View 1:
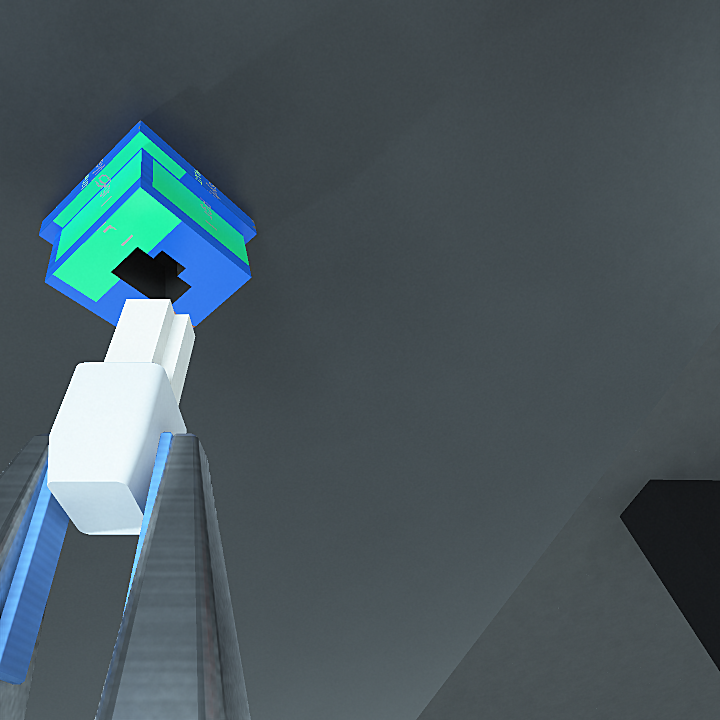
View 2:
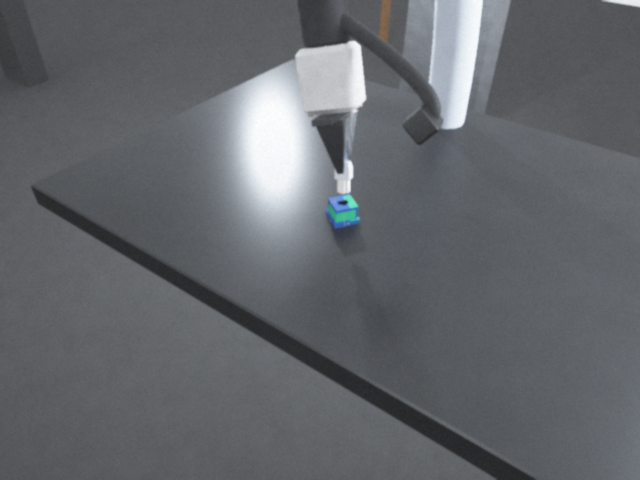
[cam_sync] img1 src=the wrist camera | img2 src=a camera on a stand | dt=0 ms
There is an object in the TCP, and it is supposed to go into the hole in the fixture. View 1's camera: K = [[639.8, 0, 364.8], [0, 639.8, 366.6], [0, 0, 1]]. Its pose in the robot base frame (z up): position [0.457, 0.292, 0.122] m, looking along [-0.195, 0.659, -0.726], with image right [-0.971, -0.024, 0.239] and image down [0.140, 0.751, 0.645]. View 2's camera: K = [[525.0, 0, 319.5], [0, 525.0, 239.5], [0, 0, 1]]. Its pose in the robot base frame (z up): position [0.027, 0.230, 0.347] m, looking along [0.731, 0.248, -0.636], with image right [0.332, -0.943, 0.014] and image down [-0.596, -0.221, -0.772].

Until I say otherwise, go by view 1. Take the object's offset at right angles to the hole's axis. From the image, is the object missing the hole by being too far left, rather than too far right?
No
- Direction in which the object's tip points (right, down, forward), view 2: [0.03, 0.91, 0.41]
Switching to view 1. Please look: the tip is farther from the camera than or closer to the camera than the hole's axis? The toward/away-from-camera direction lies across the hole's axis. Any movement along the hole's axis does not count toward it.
Closer
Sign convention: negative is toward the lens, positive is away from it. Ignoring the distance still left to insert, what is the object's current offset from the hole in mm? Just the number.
-0.6
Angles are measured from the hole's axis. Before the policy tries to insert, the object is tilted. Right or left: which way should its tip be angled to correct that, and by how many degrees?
Left, 12 degrees
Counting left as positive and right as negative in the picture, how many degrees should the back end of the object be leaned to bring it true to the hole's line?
-12°
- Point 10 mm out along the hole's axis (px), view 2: [343, 194]
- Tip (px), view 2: [343, 192]
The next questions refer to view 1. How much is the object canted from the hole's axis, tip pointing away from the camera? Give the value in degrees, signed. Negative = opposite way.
-10
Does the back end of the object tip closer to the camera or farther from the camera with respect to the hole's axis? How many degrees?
10° farther
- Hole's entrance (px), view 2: [343, 202]
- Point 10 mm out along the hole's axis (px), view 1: [152, 312]
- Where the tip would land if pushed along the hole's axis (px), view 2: [343, 203]
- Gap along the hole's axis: 14.1 mm
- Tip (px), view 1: [157, 324]
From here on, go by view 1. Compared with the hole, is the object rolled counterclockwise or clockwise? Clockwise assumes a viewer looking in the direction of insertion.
Clockwise
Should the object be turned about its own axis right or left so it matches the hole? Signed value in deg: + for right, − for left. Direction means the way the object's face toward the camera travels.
-37
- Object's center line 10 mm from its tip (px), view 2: [343, 182]
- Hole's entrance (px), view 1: [152, 279]
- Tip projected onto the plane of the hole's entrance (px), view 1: [157, 276]
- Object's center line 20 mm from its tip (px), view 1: [127, 426]
